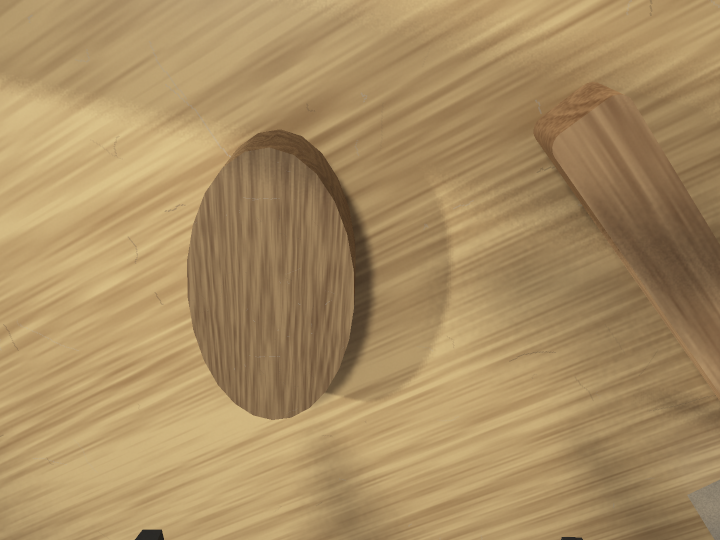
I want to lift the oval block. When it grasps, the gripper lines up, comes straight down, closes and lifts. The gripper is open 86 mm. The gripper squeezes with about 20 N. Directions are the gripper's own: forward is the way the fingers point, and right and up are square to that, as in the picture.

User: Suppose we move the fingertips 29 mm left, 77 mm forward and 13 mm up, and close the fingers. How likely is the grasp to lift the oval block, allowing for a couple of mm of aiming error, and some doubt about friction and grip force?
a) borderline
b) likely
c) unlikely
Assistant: a
